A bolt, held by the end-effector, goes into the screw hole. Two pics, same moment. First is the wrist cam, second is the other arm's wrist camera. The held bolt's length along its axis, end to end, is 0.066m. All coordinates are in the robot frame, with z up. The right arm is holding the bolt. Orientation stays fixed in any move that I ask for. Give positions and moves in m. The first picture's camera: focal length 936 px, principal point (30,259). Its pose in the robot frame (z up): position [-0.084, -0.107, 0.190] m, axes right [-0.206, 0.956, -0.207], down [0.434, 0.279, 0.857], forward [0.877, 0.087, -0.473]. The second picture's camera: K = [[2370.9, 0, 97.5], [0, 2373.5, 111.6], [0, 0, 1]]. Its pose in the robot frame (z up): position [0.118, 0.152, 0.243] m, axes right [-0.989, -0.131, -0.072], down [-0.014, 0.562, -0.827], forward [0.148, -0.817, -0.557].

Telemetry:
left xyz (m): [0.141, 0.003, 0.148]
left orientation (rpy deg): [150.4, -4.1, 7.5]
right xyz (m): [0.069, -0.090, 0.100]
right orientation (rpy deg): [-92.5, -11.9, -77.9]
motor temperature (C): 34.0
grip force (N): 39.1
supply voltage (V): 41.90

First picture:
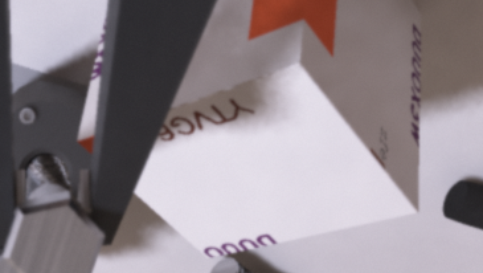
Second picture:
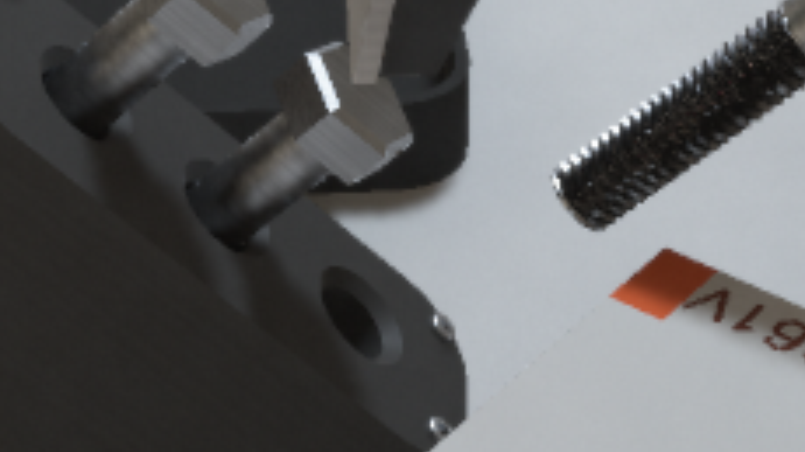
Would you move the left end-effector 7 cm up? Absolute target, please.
[0.141, 0.003, 0.218]

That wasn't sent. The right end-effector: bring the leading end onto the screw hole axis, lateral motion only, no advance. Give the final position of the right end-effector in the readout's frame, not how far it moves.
[0.074, -0.088, 0.105]
